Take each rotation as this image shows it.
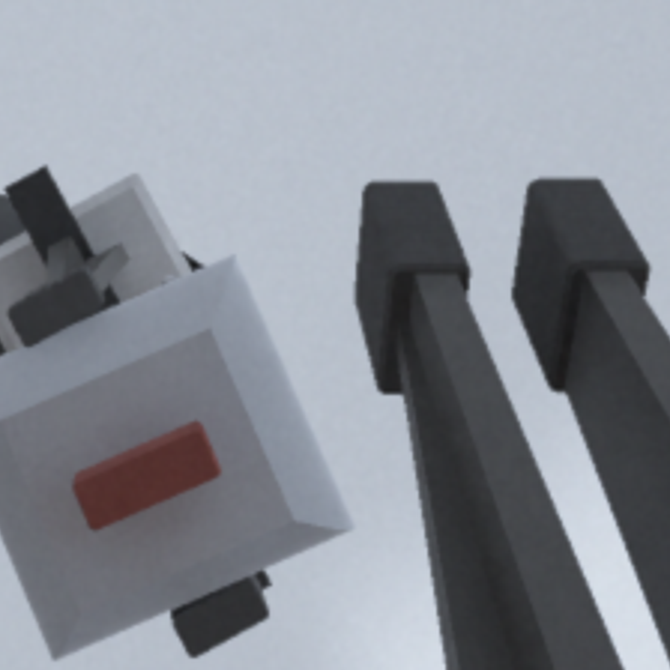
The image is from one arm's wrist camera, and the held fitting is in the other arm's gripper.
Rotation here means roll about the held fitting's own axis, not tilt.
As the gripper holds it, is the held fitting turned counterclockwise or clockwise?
clockwise

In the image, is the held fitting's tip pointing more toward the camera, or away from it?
toward
